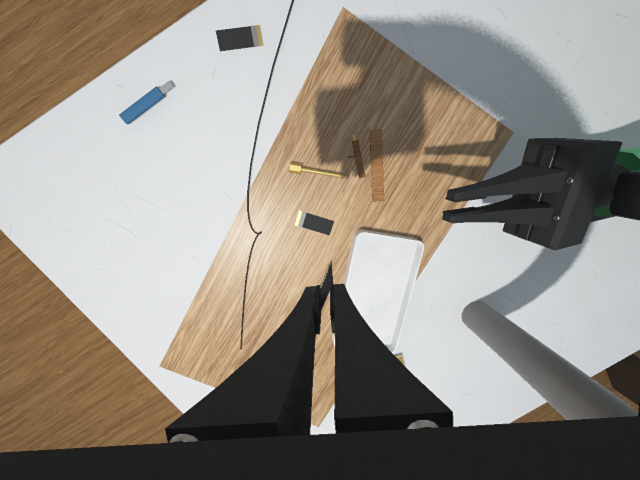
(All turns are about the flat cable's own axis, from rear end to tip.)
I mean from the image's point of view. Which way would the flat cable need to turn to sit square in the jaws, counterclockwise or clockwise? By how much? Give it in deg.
counterclockwise, 27 degrees
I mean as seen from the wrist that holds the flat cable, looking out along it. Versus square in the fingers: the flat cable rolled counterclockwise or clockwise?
clockwise
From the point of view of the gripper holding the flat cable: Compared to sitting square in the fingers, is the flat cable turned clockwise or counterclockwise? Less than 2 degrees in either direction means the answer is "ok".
clockwise
